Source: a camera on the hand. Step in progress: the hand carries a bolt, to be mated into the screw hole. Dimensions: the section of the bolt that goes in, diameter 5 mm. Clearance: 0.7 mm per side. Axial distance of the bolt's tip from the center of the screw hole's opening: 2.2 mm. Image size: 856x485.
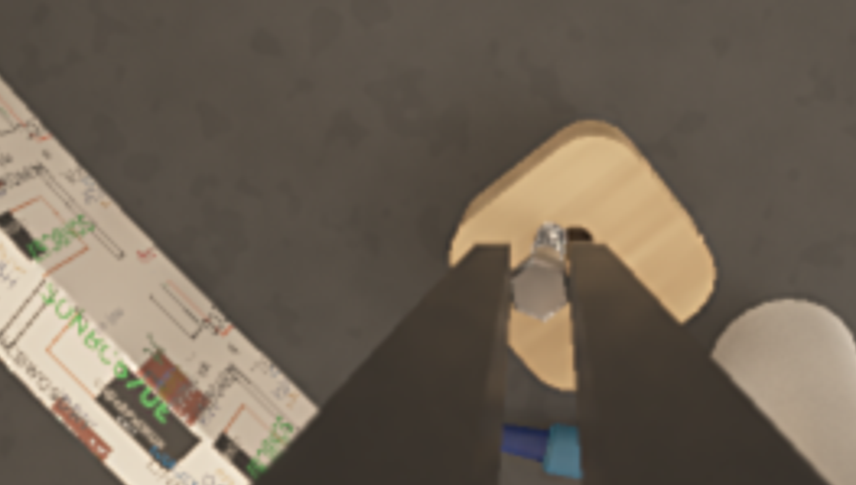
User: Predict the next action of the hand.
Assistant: Swing the bolt's rear end 3 degrees right, pivoting on its leading end. Move the bolt 0.004 m right and 0.002 m down in the image. Then push it straight in.

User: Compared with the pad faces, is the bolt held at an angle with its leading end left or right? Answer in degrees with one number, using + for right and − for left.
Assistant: +4
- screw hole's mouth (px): x=575, y=244
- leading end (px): x=551, y=237
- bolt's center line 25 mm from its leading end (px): x=540, y=283
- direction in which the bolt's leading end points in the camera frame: [0.07, -0.28, 0.96]
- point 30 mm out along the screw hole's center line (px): x=578, y=302
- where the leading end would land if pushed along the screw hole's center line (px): x=551, y=233
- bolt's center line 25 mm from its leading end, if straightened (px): x=549, y=283
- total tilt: 3 degrees
